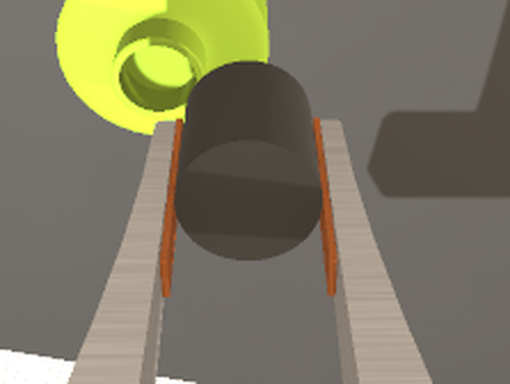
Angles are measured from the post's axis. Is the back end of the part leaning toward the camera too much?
Yes

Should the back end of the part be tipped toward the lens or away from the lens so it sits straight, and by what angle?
Away from the lens, 3°

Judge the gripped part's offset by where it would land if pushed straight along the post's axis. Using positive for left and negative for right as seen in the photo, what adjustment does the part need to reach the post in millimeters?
+19 mm

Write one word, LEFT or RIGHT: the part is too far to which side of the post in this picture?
RIGHT
